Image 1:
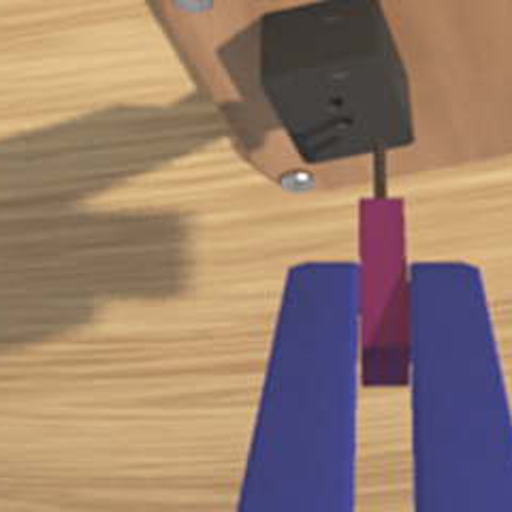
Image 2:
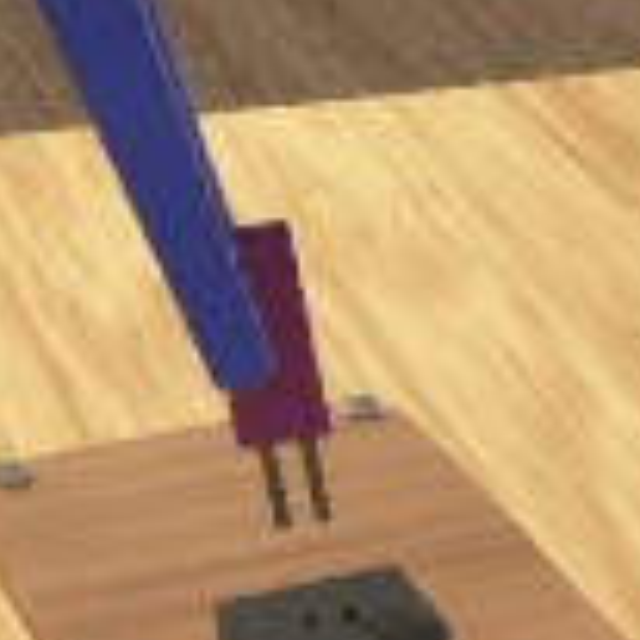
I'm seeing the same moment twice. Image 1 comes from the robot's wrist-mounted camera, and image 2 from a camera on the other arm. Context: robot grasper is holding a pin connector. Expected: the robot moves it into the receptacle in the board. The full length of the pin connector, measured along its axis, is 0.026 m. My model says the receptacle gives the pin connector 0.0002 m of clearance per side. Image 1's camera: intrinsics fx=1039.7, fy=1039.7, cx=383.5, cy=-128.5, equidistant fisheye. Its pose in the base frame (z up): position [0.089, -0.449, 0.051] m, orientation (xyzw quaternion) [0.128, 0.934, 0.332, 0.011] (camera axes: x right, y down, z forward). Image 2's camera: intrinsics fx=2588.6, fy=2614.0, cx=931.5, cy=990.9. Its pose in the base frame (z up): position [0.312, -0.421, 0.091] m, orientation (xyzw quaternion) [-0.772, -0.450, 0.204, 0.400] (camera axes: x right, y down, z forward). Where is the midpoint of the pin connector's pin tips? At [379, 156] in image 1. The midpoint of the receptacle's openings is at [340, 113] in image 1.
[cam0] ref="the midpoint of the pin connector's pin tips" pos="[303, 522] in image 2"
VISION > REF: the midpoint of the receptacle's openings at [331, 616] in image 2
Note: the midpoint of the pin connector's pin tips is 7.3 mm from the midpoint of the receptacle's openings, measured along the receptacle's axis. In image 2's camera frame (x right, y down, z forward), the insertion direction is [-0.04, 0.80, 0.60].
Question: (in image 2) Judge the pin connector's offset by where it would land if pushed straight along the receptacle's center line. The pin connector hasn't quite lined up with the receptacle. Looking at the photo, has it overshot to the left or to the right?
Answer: It has overshot to the left.
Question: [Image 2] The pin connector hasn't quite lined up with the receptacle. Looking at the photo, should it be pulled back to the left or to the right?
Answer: It should be pulled back to the right.
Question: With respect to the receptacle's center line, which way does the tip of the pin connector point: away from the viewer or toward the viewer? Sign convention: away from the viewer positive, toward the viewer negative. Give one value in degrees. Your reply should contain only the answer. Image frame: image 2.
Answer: 3
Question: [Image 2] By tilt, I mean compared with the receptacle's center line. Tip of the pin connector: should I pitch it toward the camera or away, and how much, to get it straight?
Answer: Toward, 3°
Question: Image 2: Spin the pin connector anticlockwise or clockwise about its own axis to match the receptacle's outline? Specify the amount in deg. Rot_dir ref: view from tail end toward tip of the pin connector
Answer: anticlockwise, 15°
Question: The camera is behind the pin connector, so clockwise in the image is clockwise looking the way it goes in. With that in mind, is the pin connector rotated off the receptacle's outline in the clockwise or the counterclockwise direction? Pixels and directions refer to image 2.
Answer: It's rotated off in the clockwise direction.
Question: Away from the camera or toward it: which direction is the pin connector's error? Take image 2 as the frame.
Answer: Away from the camera.
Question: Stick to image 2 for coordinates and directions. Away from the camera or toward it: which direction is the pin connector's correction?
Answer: Toward the camera.
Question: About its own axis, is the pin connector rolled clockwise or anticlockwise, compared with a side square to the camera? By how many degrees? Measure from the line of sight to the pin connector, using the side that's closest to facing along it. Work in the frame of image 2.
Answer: Can't tell exactly from this view: somewhere between 29° clockwise and 21° anticlockwise. A closer look or another angle would help.
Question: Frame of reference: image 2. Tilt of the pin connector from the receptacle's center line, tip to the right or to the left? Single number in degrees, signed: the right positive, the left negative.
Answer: 5
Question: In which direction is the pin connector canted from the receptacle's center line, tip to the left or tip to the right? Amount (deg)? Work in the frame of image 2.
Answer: right, 5°
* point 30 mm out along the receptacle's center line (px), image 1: [352, 354]
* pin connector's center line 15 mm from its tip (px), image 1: [382, 269]
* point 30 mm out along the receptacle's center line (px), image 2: [297, 287]
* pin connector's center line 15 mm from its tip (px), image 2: [269, 364]
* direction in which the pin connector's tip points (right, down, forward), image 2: [0.04, 0.76, 0.65]
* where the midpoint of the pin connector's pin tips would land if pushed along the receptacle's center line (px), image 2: [312, 596]
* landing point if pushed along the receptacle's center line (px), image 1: [375, 104]
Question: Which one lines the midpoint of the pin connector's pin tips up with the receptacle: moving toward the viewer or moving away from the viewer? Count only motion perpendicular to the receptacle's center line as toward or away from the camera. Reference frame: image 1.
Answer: away
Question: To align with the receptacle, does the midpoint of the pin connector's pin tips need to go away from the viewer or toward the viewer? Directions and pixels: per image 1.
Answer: away
